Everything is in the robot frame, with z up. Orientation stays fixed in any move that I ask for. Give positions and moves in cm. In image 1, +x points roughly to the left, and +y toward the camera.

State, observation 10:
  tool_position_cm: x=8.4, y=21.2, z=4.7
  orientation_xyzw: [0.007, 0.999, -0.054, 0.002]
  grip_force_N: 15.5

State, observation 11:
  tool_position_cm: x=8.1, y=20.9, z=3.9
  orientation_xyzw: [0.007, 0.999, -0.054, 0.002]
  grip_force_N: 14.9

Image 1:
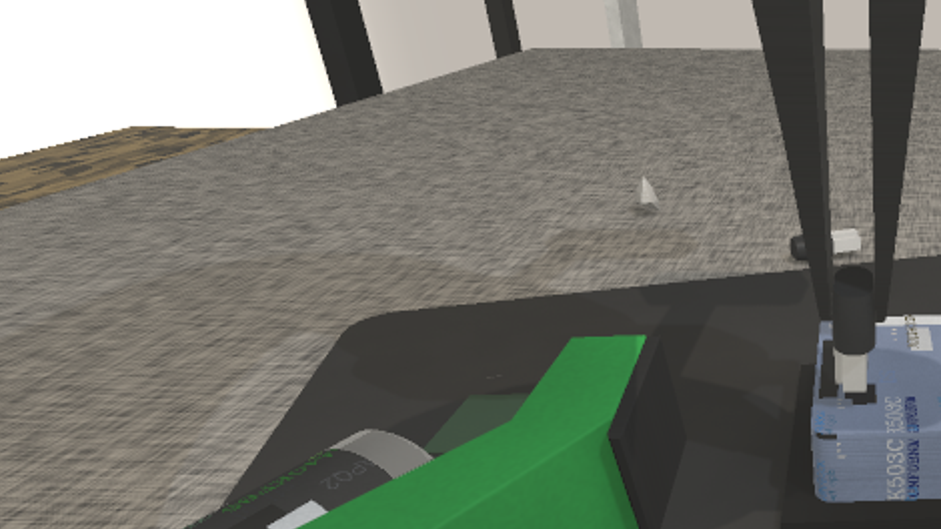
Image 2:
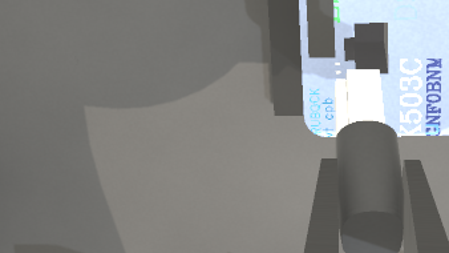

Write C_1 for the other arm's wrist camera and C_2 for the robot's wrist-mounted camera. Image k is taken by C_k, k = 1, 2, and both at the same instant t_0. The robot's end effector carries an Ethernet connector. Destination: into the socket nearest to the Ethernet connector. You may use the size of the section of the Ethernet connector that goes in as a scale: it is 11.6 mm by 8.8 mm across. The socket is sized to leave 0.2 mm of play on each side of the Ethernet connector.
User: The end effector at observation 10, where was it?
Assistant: x=8.4, y=21.2, z=4.7
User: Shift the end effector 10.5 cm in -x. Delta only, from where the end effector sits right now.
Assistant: x=-10.5, y=0.0, z=0.0
